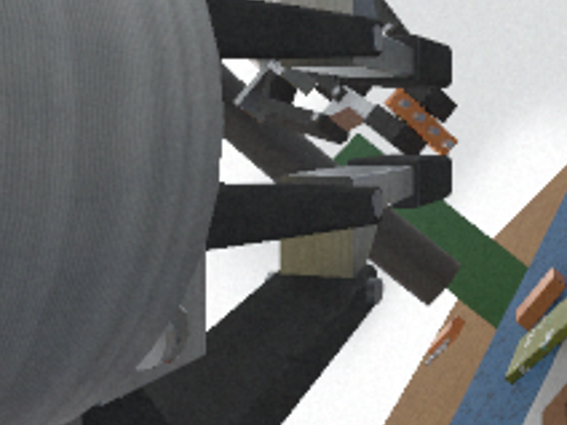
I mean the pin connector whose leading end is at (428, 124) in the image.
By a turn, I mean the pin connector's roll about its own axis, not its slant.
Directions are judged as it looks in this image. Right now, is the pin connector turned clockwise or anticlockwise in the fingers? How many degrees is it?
clockwise, 4.0°
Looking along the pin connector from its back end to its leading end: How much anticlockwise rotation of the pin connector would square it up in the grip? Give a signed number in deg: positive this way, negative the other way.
-4.0
